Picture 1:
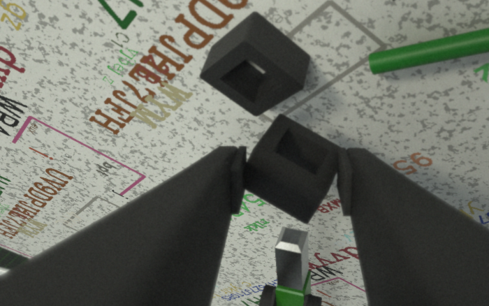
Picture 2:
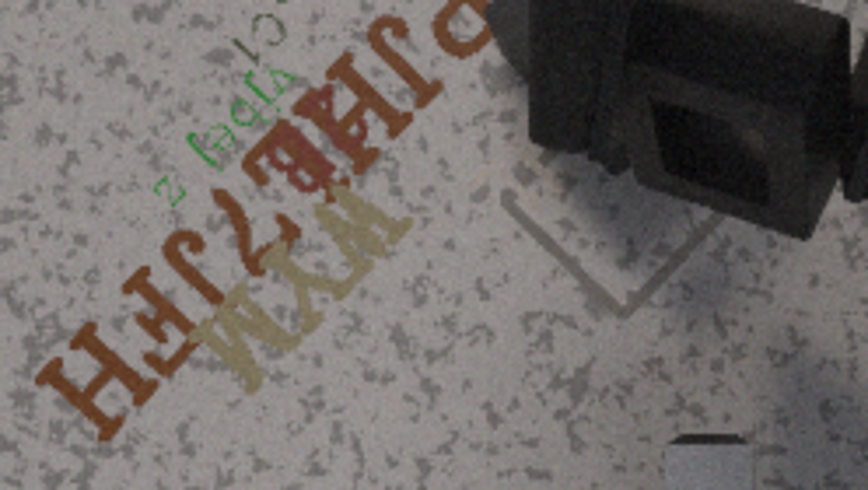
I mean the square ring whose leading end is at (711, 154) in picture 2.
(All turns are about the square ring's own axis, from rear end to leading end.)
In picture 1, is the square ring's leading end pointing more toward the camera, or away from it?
Away

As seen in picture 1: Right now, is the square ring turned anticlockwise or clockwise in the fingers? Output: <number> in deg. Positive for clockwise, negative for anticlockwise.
19

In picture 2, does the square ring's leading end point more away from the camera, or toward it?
Toward
